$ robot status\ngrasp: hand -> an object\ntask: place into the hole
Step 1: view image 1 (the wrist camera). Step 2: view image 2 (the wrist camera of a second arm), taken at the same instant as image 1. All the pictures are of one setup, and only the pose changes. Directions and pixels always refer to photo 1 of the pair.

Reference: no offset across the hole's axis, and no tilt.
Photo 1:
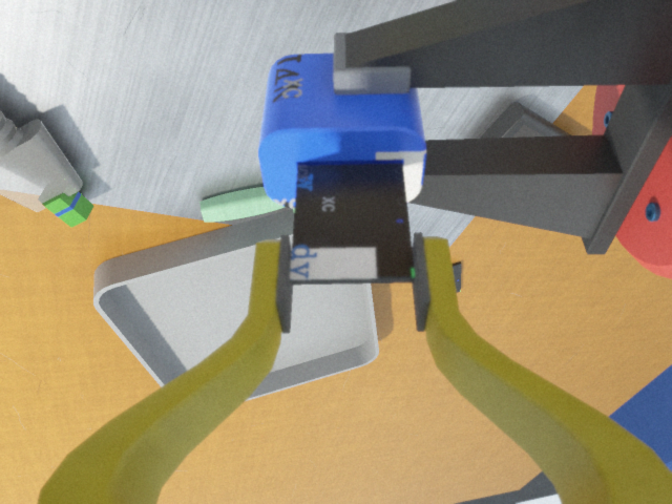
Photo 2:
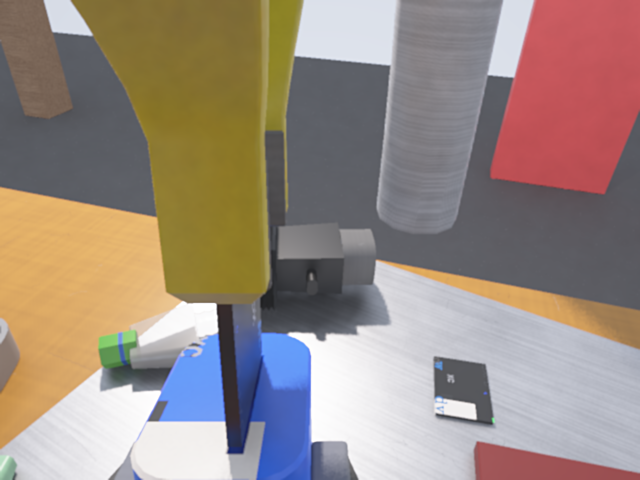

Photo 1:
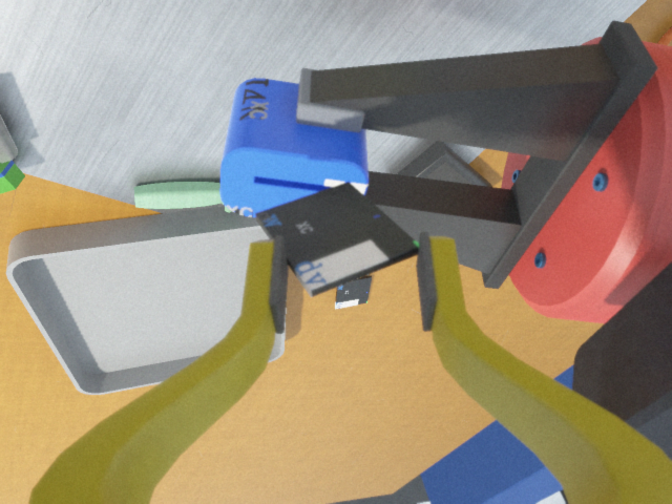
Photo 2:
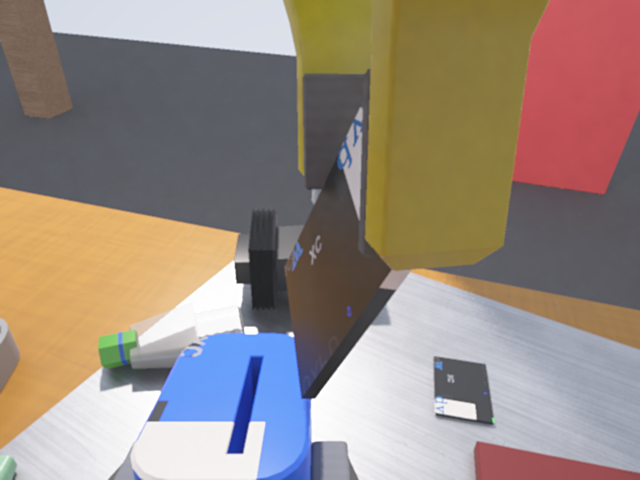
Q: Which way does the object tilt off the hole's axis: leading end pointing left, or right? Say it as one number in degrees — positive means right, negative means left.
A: -24
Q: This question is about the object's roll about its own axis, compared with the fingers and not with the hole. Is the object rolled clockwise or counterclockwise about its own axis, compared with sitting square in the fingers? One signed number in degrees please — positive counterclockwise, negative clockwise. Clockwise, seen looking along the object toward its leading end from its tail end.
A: 5
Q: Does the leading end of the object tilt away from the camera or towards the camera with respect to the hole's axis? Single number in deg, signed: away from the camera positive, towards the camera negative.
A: 21
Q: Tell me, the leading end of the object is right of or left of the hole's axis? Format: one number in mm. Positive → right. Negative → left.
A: 1
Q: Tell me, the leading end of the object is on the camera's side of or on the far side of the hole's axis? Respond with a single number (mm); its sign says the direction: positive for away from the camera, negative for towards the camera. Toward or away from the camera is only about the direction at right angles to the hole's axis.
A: -8
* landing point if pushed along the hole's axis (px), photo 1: (305, 162)

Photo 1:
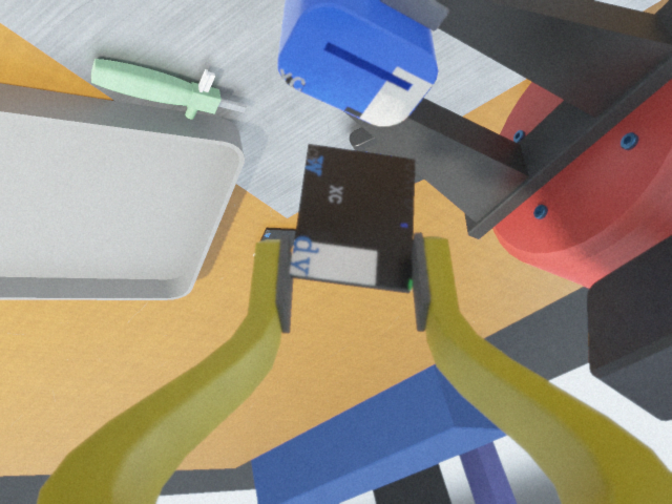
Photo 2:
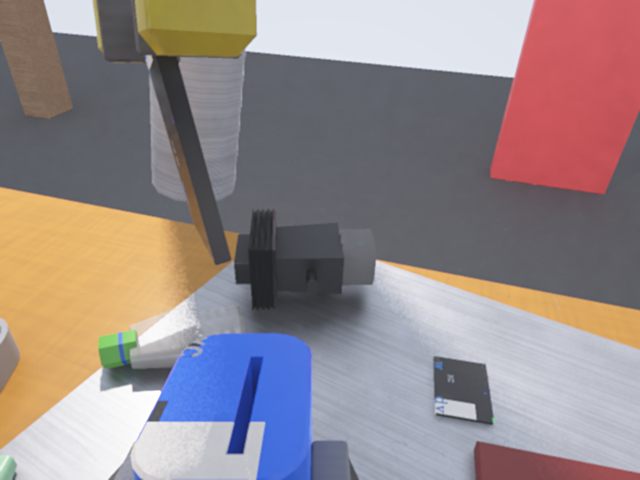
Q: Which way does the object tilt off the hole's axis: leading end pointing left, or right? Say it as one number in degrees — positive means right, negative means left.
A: 5
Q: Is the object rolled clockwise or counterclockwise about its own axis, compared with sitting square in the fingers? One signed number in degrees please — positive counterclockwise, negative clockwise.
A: -9
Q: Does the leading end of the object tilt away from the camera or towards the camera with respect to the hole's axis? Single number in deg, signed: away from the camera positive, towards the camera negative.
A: -9
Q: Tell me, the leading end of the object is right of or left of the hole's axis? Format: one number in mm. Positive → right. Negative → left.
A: -3
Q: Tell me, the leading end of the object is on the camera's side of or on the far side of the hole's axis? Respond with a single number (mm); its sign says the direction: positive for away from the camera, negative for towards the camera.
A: 3
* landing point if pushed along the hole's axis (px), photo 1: (359, 79)

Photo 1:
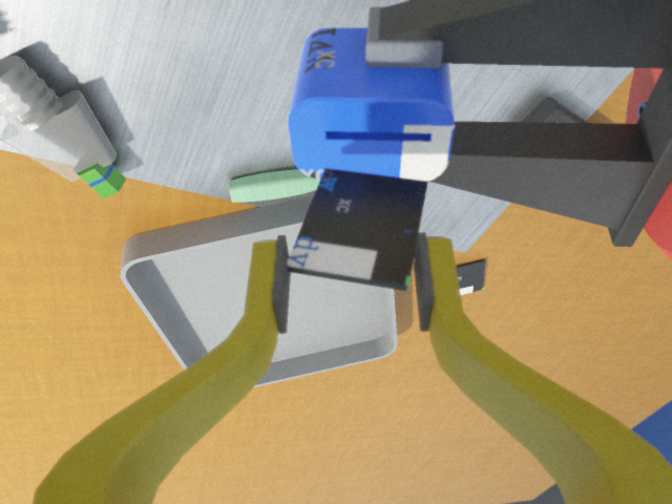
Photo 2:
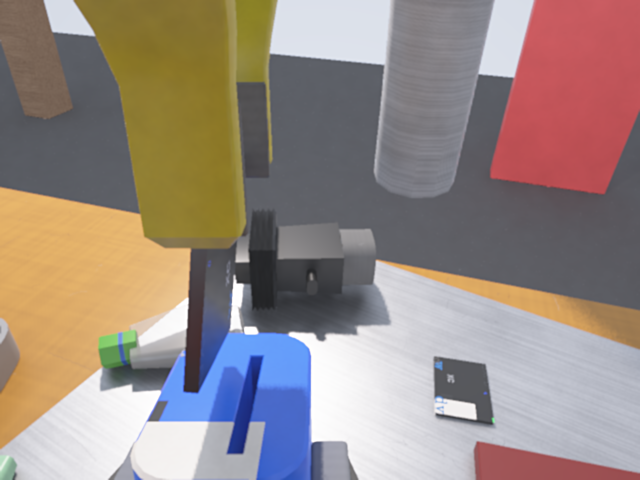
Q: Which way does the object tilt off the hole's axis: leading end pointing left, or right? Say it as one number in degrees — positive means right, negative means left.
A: 9
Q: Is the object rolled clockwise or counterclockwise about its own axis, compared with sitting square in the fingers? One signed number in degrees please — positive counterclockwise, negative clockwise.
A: -1
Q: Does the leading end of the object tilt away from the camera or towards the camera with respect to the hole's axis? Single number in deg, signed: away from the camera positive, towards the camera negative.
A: 6
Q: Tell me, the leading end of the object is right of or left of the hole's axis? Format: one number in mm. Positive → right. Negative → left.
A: 0
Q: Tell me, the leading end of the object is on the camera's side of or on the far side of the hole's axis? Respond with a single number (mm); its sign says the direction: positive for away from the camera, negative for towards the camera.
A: 5
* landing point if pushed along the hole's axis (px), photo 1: (376, 154)

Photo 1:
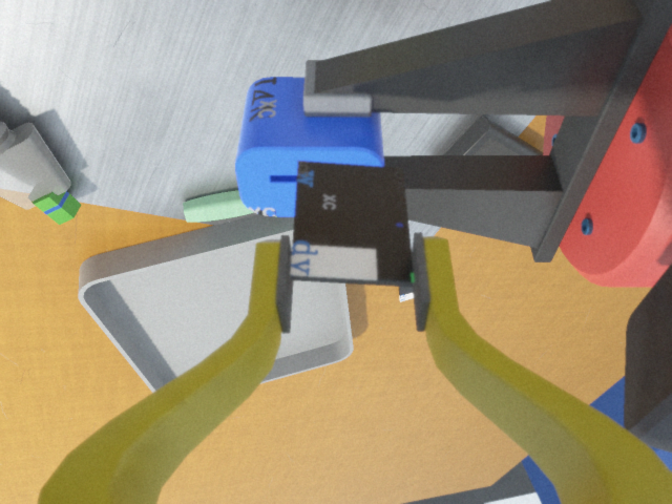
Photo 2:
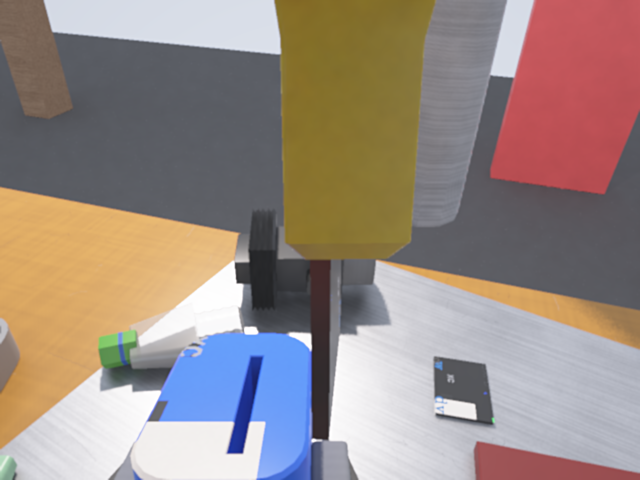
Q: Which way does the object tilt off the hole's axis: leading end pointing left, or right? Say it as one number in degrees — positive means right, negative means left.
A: 0
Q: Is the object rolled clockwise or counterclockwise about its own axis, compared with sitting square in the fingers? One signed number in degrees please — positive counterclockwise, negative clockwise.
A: -7
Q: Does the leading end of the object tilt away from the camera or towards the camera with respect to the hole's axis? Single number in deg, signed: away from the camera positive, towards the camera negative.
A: 0
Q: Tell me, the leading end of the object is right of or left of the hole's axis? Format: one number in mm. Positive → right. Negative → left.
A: 8
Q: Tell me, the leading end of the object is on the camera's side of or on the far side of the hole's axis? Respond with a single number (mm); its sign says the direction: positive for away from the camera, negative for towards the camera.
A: -13
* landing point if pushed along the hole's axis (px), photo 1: (349, 140)

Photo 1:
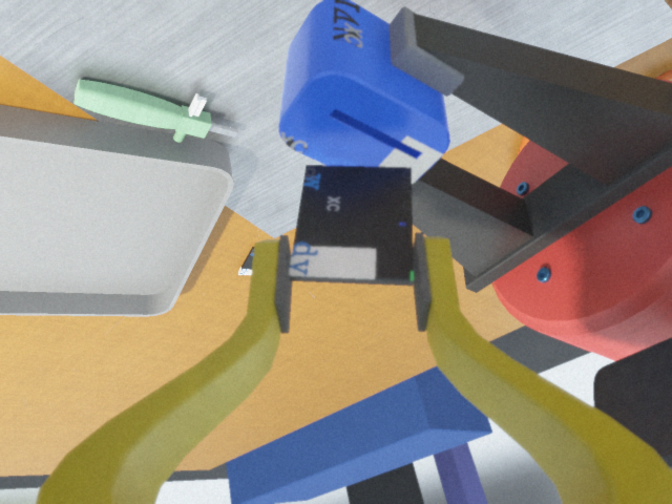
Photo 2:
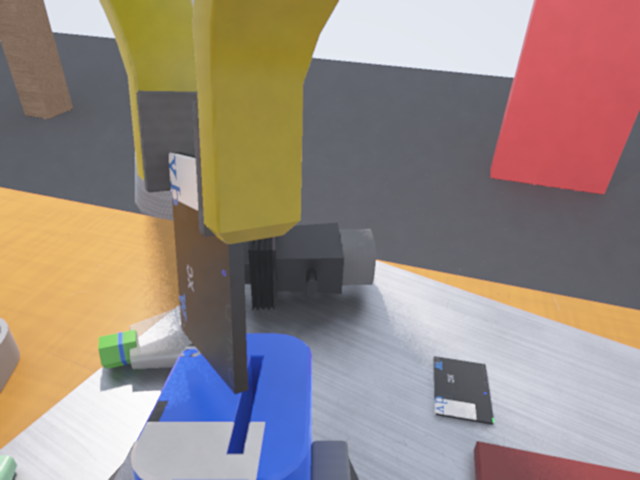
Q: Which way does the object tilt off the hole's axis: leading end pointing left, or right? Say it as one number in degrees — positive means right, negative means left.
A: 3
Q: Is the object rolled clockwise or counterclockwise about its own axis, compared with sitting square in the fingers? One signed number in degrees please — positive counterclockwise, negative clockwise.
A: 0
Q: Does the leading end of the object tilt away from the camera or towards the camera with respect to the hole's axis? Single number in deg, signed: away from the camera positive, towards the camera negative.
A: 3
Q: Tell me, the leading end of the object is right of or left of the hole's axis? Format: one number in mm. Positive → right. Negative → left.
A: -4
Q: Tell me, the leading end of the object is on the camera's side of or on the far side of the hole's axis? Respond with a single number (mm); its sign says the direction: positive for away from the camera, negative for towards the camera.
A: 4
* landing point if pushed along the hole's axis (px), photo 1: (358, 148)
